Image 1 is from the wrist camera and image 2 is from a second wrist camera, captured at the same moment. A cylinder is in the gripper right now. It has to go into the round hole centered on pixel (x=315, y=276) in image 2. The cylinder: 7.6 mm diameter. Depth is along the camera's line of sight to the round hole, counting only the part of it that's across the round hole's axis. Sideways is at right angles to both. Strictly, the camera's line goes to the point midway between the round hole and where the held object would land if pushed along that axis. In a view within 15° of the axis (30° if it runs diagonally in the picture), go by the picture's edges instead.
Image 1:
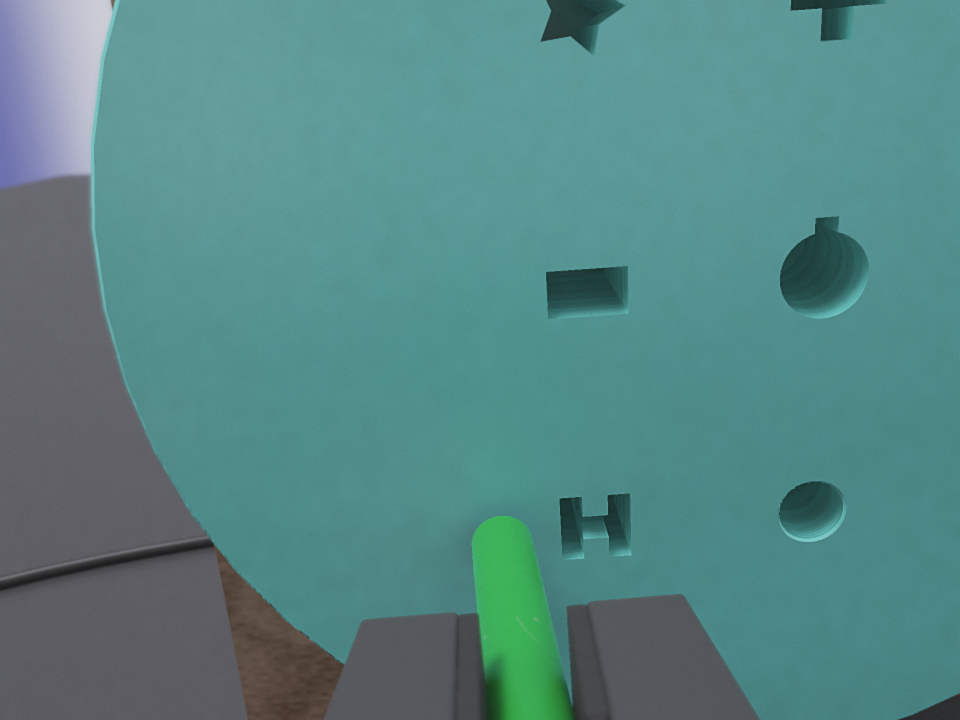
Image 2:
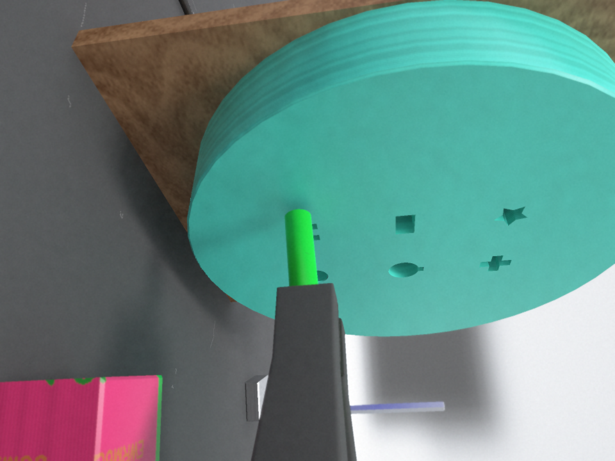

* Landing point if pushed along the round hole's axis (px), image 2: (297, 209)
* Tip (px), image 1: (502, 544)
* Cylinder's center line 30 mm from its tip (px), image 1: (525, 691)
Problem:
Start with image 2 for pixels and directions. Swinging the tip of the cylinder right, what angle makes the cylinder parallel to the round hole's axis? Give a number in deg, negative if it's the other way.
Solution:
4.7
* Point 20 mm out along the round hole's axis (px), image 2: (316, 329)
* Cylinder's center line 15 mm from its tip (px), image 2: (301, 263)
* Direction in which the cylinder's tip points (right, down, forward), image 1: [-0.06, -0.24, 0.97]
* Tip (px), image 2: (297, 217)
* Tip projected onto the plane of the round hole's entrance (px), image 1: (501, 533)
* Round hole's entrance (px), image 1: (811, 511)
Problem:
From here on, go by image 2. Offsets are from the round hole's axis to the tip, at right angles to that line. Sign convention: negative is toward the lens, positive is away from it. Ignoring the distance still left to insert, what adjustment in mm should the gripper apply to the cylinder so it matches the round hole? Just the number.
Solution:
38.7
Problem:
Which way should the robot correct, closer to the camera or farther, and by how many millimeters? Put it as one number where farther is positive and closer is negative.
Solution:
+38.7 mm
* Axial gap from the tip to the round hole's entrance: 2.5 mm
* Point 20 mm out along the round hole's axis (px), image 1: (880, 604)
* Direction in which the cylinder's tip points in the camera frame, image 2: [-0.08, -0.83, 0.54]
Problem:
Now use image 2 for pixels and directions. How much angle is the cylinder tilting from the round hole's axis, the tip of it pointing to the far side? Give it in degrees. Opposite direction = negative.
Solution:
-1.8
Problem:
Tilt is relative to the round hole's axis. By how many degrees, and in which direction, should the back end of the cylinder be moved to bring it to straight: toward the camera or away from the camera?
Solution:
1.8°, toward the camera
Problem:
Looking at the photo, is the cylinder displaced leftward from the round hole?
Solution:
Yes
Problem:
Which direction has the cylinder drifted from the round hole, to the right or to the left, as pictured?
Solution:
It has drifted to the left.
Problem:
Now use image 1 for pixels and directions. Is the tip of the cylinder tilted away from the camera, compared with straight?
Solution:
Yes
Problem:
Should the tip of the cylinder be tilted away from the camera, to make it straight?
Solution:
No
